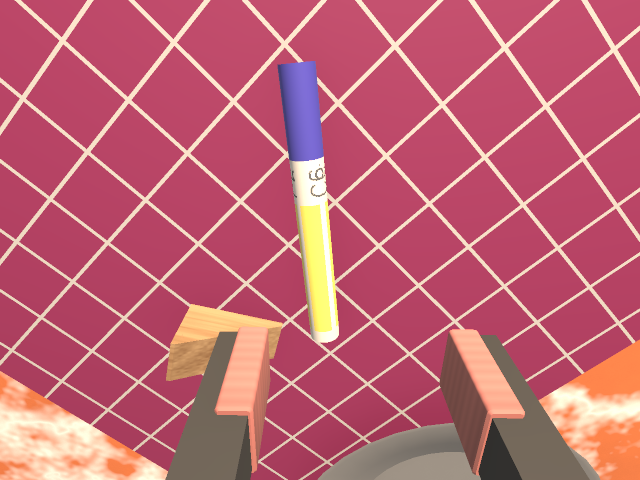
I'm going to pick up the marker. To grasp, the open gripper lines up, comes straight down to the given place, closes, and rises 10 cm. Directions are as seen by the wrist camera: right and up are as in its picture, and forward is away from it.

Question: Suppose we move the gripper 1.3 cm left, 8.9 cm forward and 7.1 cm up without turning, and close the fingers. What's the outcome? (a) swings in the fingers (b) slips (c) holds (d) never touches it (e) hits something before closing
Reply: c
